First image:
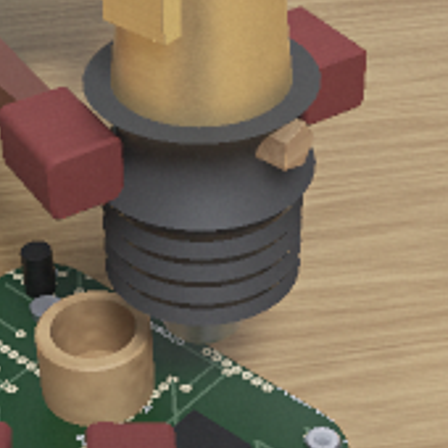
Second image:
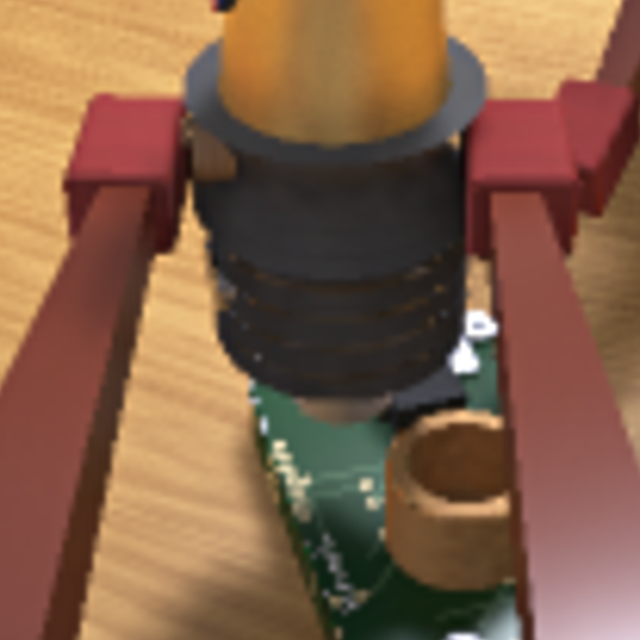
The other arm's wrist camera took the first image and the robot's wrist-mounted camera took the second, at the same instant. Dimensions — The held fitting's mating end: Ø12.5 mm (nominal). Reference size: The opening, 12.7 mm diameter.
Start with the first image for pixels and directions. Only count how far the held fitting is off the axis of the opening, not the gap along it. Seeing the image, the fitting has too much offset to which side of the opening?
The right

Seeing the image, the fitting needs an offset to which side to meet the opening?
The left

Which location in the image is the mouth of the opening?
(93, 327)

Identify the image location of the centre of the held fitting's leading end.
(202, 317)

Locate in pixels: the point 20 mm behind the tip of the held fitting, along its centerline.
(202, 206)

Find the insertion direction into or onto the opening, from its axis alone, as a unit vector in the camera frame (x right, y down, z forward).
[0.04, 0.78, 0.63]

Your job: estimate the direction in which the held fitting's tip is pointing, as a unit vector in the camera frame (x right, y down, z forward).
[0.04, 0.78, 0.62]

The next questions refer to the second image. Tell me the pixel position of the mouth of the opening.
(466, 462)

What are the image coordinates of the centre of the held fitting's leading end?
(343, 391)

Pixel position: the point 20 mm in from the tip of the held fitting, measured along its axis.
(339, 249)

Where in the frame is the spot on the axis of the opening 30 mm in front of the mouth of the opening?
(476, 242)

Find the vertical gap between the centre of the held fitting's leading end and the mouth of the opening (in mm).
2.3

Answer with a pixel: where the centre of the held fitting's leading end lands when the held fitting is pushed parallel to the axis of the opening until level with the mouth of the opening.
(343, 406)

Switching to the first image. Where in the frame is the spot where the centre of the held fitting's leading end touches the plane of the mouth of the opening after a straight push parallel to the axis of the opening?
(203, 329)
